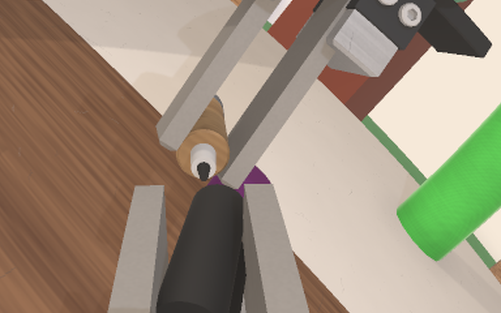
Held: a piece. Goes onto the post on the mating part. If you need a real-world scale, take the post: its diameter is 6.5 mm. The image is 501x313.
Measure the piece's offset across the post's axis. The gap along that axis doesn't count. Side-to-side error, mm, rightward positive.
2.7 mm
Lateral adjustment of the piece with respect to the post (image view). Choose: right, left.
Left
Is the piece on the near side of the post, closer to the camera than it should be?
Yes
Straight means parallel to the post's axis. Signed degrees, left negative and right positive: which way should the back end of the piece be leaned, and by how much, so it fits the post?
+10°
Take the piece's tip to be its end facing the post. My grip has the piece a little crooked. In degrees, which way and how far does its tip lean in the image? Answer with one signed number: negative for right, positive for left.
-10°
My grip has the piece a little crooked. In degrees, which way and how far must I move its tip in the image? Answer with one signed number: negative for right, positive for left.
10°
